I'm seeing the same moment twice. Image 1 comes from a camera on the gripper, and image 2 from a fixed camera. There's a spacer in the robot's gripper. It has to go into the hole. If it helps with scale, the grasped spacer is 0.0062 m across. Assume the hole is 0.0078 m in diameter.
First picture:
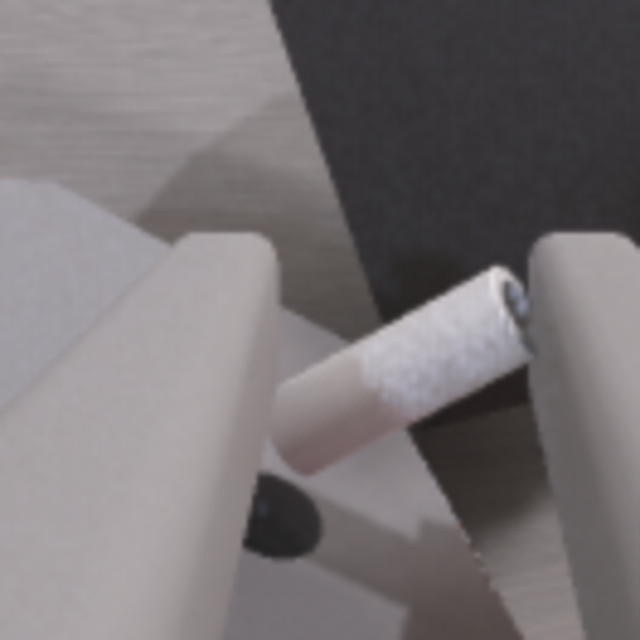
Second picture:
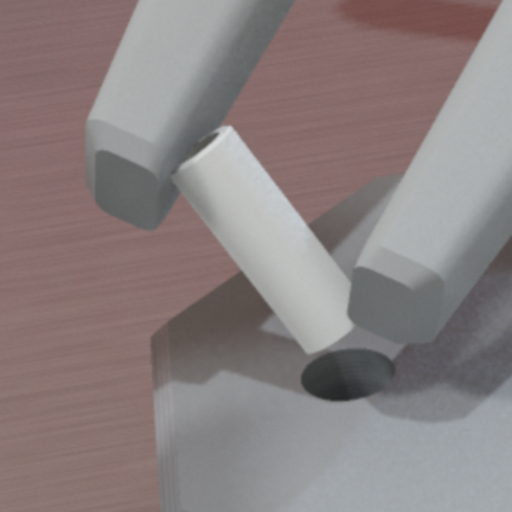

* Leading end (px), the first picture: [291, 433]
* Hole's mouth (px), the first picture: [268, 514]
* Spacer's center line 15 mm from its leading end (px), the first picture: [477, 332]
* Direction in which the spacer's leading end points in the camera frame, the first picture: [-0.81, 0.49, 0.32]
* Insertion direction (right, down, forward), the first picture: [-0.37, 0.80, 0.47]
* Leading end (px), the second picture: [337, 329]
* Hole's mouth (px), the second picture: [347, 374]
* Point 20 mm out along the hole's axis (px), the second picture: [316, 163]
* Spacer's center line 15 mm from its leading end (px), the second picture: [223, 181]
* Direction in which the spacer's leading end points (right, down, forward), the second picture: [0.55, 0.76, 0.35]
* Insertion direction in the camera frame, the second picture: [0.04, 0.81, 0.59]
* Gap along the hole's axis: 6 mm
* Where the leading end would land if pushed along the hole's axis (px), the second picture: [346, 387]
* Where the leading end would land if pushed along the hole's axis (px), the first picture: [262, 492]
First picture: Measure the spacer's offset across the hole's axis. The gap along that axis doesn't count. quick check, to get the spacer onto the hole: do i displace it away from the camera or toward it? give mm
toward the camera, 2 mm
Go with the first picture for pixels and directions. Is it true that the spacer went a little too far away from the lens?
Yes
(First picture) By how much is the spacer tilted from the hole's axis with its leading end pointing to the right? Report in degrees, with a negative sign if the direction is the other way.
-32
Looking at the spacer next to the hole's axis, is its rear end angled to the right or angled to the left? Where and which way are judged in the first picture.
Right
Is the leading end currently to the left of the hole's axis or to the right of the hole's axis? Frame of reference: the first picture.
Left
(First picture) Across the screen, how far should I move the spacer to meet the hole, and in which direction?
1 mm to the right
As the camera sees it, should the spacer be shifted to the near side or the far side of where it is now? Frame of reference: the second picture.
the far side
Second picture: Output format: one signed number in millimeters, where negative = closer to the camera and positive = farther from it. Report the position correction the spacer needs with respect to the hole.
2
